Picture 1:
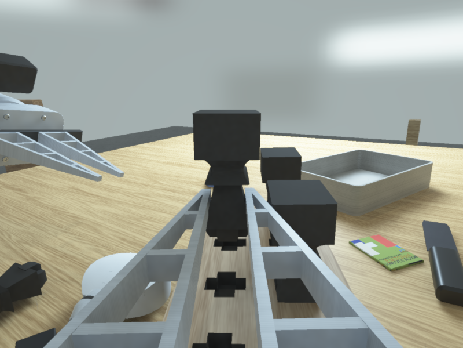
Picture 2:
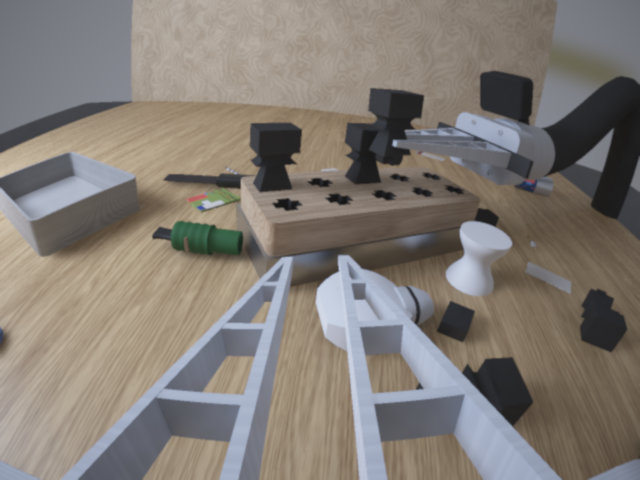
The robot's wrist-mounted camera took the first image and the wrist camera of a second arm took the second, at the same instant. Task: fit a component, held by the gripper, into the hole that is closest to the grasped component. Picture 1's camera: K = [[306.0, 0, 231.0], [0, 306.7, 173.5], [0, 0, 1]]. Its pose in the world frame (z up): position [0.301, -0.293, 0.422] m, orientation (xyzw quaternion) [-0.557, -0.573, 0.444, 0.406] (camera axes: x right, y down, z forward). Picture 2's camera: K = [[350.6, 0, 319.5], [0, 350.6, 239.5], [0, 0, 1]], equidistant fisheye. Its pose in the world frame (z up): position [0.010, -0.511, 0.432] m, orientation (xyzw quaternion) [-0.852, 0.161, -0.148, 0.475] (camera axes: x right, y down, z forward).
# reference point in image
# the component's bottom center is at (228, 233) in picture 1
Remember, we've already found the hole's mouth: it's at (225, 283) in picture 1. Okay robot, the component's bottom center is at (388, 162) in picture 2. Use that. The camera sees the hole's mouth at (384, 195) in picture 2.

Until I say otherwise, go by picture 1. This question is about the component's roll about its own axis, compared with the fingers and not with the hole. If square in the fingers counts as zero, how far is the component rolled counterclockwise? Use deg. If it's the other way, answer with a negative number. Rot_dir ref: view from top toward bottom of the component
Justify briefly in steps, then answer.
Across its bottom, its midline runs from (210, 233) to (245, 233)
Square in the fingers, that would run from (210, 233) to (245, 233)
So it's rolled about 0°
Answer: 0

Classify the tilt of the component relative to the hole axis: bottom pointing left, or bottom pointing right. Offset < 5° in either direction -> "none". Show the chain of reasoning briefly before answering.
Bottom at (228, 233)
50 mm back along its center line: (227, 124)
If it were straight, that would be at (224, 125)
The difference has a component of 3.5 px right
At about 2.37 px/mm, that's 3.5 / 2.37 = 1.5 mm
Its top leans asin(1.5 / 50) = 2° that way, so its bottom points left
Answer: none

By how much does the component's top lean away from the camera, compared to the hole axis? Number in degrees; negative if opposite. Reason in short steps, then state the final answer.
If it were straight, the component would be seen about 63° from end-on
It's seen about 65° from end-on
Its top leans 65 - 63 = 2° away from the camera, so its bottom points toward the camera
Answer: 2

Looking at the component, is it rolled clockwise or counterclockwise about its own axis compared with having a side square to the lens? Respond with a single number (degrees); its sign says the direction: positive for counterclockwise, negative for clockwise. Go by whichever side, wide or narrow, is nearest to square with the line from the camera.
-1
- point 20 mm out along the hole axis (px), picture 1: (224, 247)
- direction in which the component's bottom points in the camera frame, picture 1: [0.00, 0.97, 0.25]
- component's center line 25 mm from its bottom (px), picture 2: (392, 131)
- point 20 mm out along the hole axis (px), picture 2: (388, 171)
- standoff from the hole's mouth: 27.1 mm
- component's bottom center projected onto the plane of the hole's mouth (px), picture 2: (382, 194)
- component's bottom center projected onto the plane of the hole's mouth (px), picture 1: (229, 283)
